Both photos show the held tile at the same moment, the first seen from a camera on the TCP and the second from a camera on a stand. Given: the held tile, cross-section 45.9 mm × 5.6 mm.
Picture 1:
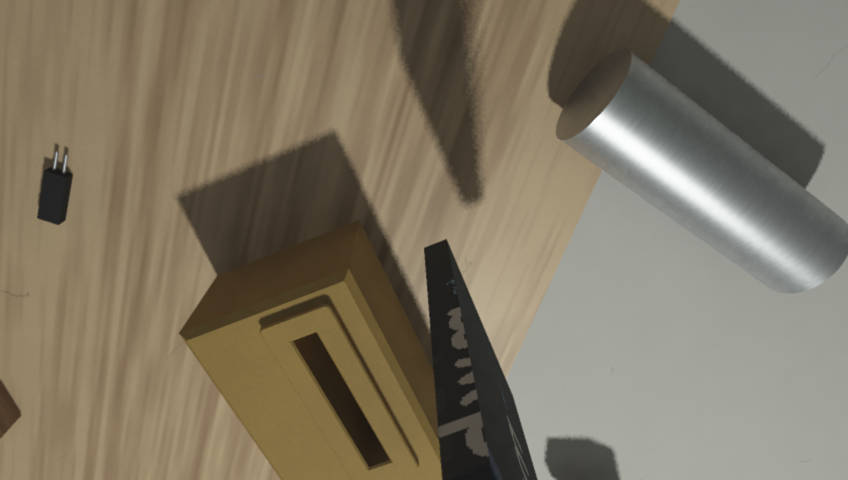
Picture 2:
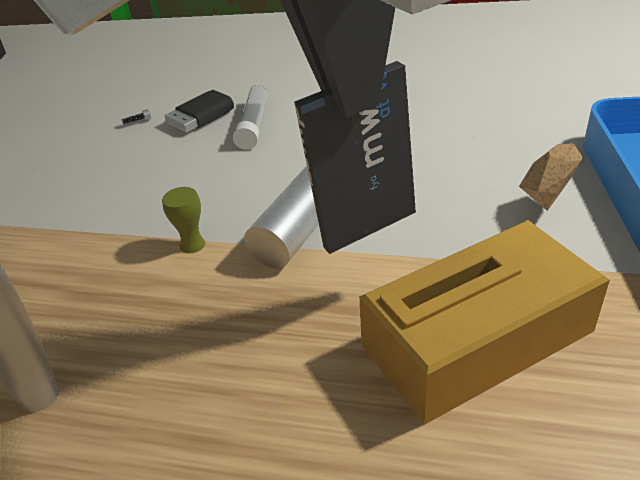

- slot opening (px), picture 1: (344, 405)
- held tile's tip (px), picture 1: (470, 325)
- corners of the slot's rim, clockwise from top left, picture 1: (292, 341), (316, 333), (390, 461), (368, 468)
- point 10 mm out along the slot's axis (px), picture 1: (339, 431)
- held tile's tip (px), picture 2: (370, 230)
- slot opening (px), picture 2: (451, 281)
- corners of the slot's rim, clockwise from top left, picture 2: (400, 298), (490, 256), (501, 265), (410, 308)
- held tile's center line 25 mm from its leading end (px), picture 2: (364, 185)
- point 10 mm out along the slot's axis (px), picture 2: (453, 263)
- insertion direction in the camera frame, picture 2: [0.08, 0.76, 0.64]
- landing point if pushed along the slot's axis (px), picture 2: (370, 240)
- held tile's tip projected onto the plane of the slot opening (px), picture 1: (468, 311)

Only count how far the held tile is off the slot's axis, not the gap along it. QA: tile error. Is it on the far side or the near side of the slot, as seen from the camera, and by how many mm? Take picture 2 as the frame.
Far side, 25.3 mm

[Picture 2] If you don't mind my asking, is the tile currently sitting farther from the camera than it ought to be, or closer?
farther

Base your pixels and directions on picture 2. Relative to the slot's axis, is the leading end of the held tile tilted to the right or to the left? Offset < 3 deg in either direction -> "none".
right

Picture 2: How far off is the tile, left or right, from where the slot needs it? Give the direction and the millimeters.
35.6 mm left

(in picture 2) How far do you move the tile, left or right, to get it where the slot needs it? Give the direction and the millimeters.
35.6 mm right

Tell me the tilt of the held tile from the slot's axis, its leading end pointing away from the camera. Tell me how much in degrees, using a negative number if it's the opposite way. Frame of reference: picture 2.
+1

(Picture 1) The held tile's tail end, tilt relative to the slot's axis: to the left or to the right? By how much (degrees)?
0 deg
